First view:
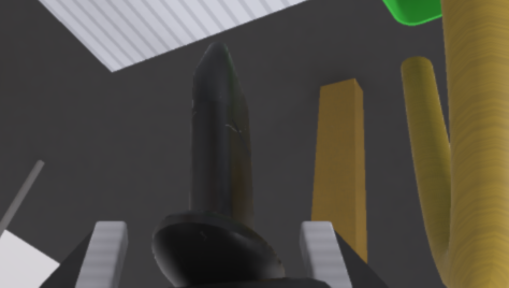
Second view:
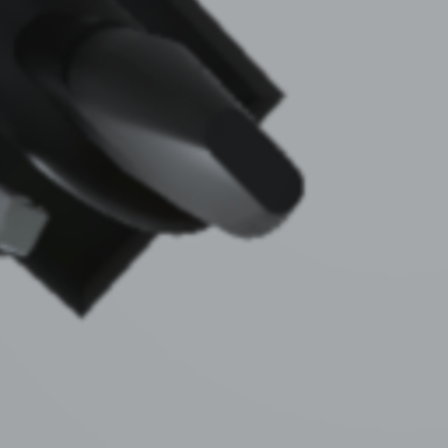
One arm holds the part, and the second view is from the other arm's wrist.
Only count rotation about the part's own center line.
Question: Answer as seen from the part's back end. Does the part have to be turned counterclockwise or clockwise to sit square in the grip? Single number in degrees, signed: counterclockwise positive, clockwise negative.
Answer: -17
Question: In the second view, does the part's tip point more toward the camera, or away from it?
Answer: toward
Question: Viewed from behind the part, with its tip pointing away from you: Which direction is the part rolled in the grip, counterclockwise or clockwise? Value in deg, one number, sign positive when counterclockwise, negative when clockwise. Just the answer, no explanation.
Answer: +17
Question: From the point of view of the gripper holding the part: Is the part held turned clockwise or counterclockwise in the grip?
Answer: counterclockwise
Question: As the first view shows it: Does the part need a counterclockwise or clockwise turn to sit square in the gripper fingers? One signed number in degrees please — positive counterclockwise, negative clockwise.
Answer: -17
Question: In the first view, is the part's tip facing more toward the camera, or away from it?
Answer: away
